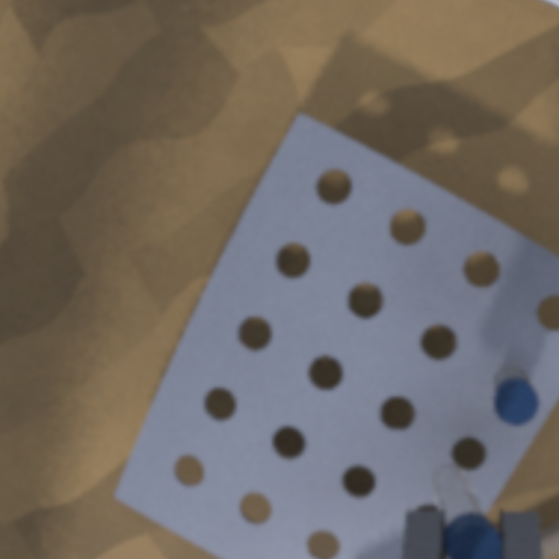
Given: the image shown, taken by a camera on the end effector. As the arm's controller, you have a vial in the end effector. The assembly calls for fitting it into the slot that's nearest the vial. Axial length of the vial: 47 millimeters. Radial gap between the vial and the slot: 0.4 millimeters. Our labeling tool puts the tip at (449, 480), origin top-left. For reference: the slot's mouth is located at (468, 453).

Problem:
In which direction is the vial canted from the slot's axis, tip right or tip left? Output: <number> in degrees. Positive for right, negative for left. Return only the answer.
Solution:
-8
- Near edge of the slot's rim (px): (470, 436)
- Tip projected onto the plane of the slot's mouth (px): (451, 454)
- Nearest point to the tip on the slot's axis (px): (468, 480)
